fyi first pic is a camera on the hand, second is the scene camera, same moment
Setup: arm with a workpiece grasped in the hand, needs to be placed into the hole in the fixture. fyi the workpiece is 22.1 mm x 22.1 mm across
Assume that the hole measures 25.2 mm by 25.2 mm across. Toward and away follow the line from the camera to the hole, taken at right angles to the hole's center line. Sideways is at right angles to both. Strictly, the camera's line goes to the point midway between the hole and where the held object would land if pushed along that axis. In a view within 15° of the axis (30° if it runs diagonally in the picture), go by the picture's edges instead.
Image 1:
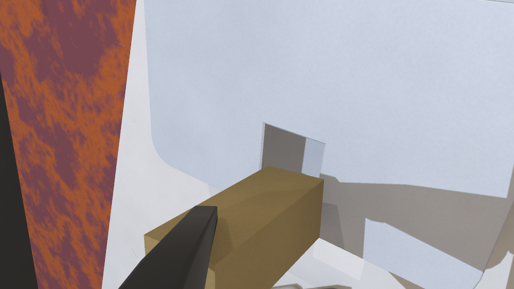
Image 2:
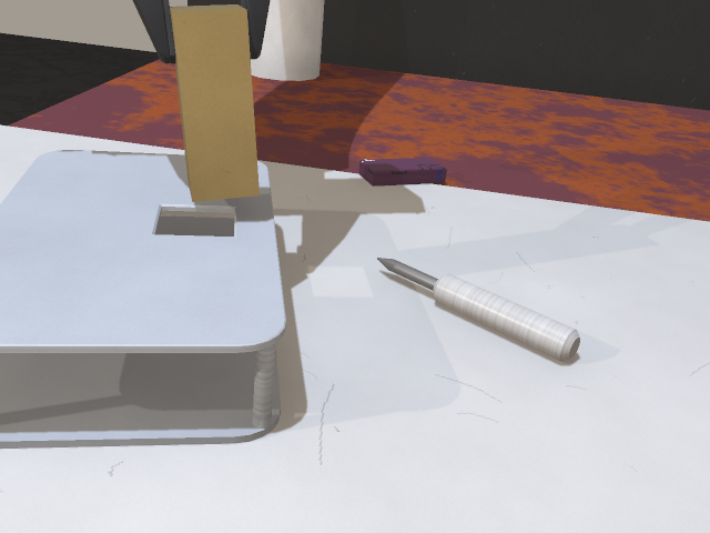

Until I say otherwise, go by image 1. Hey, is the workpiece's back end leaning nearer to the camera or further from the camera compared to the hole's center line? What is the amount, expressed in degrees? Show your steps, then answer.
If it were straight, the workpiece would be seen about 42° from end-on
It's seen about 36° from end-on
Its back end leans 42 - 36 = 6° nearer to the camera, so its tip points further from the camera
So: nearer, 6°
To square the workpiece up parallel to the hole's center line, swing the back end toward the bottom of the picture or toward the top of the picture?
down
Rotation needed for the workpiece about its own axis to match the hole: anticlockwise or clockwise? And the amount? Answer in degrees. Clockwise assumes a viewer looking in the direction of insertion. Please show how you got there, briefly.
Across its tip, its midline runs from (267,193) to (321,208)
Matched to the hole, that would run from (267,189) to (321,212)
So it's rolled about 7° anticlockwise
So: clockwise, 7°
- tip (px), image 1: (293,200)
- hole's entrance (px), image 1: (288,164)
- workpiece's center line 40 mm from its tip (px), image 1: (226,252)
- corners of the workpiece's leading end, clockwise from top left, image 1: (267,165), (324,179), (319,237), (266,219)
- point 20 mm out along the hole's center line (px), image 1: (257,185)
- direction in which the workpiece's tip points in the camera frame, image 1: [0.54, -0.25, 0.81]
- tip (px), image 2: (222,188)
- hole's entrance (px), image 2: (196,219)
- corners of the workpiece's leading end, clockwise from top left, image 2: (188,182), (250,176), (259,195), (192,202)
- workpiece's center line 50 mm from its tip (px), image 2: (209,37)
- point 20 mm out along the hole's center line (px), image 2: (196,162)
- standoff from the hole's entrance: 8.4 mm
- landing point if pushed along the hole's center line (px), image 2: (222,211)
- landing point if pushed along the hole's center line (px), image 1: (304,191)
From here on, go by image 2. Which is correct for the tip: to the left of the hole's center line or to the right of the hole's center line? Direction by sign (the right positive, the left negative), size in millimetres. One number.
8.7
